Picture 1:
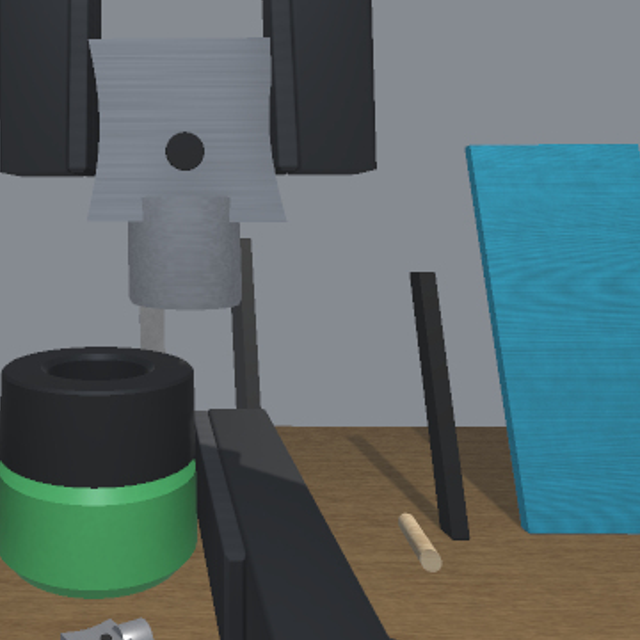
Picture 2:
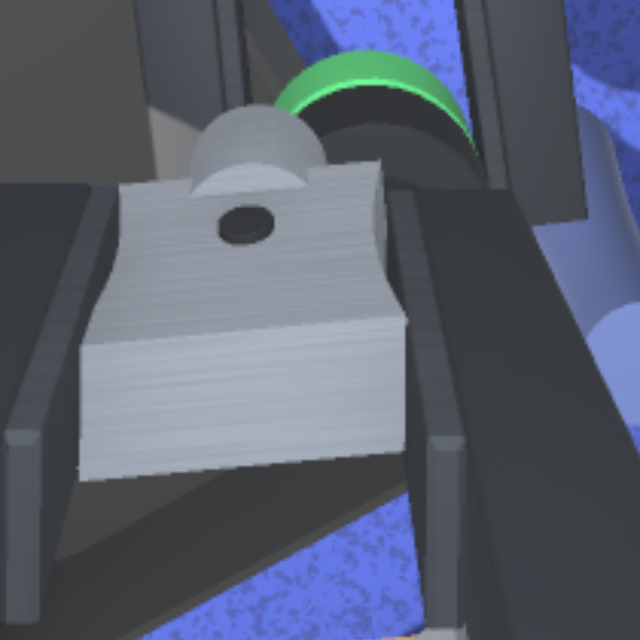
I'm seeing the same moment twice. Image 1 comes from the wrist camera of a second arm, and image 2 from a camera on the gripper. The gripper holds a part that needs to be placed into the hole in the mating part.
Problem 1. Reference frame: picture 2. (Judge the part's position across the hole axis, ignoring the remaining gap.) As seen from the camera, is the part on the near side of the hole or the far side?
near
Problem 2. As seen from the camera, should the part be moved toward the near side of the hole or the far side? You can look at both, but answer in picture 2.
far
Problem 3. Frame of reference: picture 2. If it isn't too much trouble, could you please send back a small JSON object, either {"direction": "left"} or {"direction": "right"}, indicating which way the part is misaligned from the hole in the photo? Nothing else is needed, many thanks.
{"direction": "left"}
